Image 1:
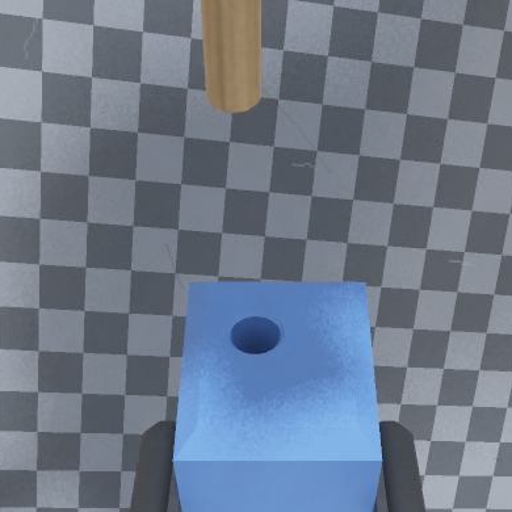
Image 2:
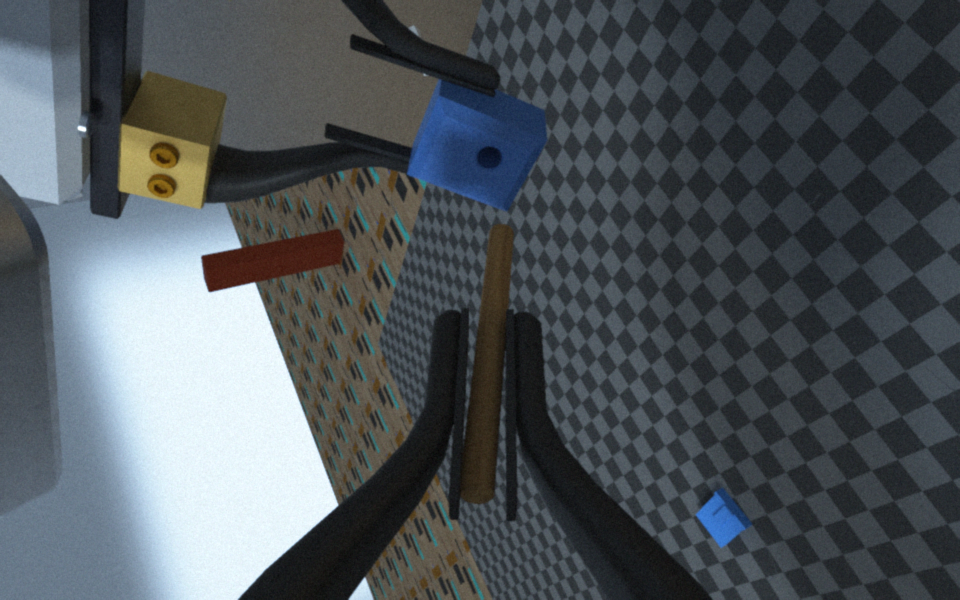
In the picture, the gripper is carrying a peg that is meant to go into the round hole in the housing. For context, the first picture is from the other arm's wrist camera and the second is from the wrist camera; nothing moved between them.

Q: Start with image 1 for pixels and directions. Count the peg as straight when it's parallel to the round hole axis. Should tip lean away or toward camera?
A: toward
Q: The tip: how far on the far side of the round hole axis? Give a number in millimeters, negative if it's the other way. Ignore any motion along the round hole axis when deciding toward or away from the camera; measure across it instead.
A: +2.4
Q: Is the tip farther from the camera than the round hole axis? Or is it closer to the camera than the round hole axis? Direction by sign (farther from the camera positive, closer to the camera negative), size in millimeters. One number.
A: +2.4
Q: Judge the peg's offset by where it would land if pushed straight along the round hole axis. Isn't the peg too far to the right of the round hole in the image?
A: No
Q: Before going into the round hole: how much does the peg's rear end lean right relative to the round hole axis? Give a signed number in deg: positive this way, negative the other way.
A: +1
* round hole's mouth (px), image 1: (255, 332)
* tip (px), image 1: (233, 98)
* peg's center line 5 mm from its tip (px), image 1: (232, 42)
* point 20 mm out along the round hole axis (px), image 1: (250, 177)
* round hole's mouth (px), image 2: (489, 158)
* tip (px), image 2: (501, 232)
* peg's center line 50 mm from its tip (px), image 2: (478, 470)
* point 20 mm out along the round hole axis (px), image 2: (487, 213)
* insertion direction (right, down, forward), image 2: [0.02, -0.69, 0.72]
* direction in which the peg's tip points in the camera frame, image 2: [0.08, -0.69, 0.72]
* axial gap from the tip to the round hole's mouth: 26.2 mm
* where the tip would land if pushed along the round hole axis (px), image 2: (501, 157)
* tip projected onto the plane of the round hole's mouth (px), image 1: (243, 316)
